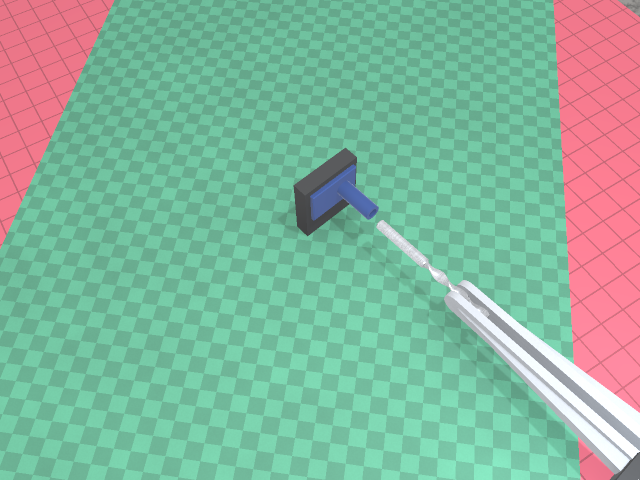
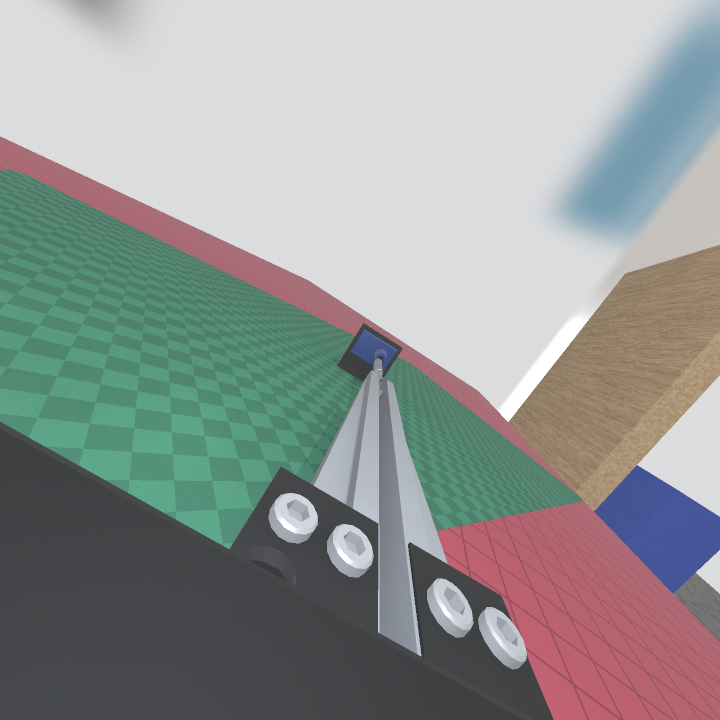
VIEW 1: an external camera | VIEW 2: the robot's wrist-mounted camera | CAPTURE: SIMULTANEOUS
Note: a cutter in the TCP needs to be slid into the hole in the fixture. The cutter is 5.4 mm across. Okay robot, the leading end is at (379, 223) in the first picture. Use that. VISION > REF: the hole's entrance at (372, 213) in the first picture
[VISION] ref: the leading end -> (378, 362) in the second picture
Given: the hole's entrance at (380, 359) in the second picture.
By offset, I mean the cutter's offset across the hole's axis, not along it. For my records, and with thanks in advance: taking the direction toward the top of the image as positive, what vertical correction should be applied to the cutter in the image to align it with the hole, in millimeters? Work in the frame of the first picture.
+1.8 mm
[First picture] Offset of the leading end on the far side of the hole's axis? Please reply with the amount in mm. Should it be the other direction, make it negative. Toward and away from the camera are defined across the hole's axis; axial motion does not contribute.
0.8
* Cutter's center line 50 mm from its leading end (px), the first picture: (450, 286)
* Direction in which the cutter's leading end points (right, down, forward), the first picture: [-0.67, -0.63, 0.40]
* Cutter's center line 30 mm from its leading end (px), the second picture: (377, 372)
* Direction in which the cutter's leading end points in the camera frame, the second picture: [0.05, -0.19, 0.98]
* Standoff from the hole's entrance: 6.3 mm
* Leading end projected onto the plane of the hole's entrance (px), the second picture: (378, 360)
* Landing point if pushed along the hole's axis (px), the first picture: (370, 216)
